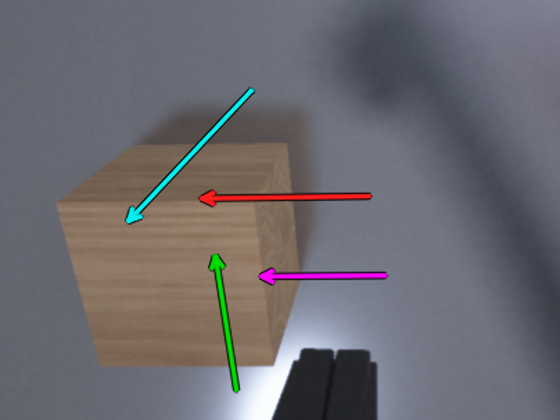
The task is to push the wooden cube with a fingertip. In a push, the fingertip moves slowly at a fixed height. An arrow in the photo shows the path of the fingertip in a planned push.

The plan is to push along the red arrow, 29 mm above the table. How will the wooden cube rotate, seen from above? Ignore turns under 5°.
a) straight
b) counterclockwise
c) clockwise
b
